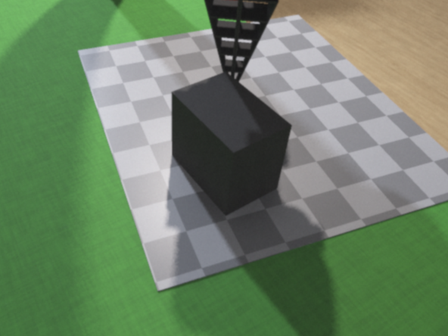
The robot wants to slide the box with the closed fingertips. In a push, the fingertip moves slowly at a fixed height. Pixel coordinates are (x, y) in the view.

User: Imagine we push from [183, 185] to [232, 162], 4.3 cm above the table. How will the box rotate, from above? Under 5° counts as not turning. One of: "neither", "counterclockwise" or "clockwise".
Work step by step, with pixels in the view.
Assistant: In the view, it goes mostly right.
The center of mass is at [225, 141]. Projected to the push's height, it's at [226, 134].
The push's line passes below the center of mass.
Pushing right, below the center of mass, turns it counterclockwise.
Answer: counterclockwise
